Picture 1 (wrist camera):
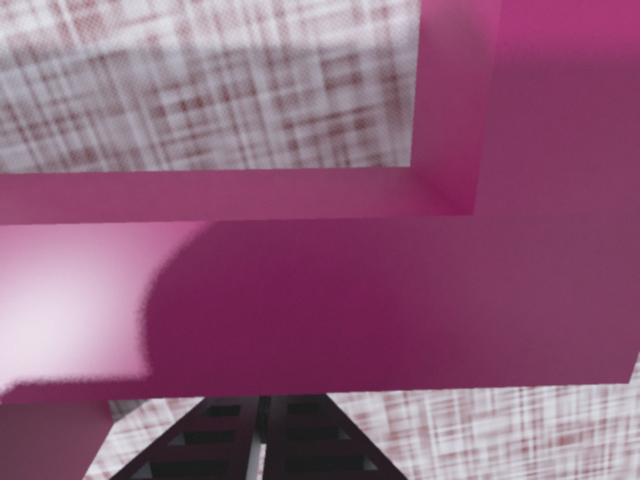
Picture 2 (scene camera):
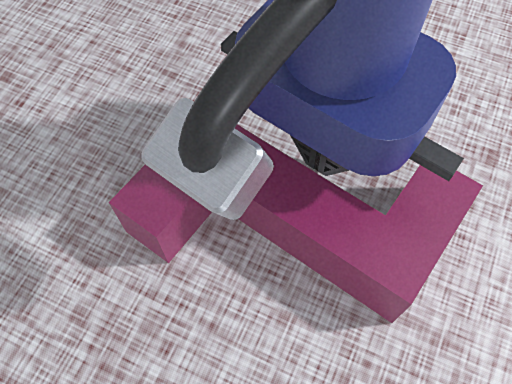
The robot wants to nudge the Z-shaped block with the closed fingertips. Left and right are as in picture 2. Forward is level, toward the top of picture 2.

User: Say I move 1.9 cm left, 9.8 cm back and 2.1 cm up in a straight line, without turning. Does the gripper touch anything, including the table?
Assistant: Yes.
